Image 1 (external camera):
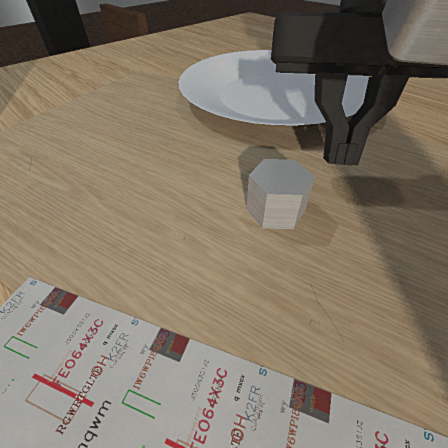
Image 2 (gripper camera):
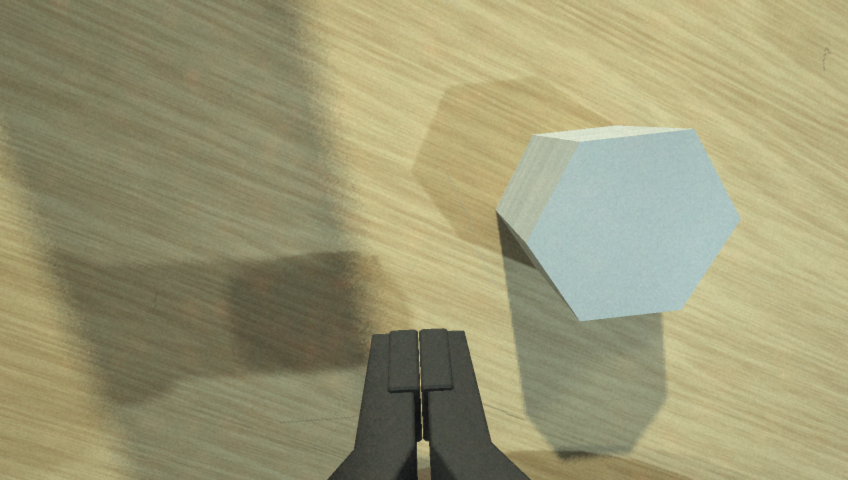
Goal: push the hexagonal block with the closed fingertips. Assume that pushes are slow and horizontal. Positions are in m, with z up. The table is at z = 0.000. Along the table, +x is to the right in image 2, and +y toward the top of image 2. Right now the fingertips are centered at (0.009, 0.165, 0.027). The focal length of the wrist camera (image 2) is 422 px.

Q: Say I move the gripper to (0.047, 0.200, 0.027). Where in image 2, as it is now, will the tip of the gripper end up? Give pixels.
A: (582, 225)

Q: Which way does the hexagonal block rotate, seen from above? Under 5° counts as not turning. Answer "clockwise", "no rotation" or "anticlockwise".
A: clockwise

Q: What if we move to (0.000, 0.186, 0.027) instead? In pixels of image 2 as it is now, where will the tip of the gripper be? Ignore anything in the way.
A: (383, 282)

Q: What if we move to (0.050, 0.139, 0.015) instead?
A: (556, 414)

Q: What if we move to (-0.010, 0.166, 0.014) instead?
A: (351, 333)

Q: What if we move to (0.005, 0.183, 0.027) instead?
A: (402, 295)
